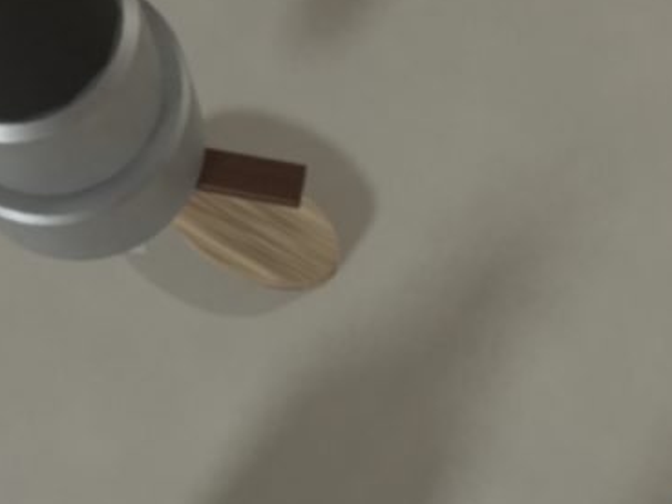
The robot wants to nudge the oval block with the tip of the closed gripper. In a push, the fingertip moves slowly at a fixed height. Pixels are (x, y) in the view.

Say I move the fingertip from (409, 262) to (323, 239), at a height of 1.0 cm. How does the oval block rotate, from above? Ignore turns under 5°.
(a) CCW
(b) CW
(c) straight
c
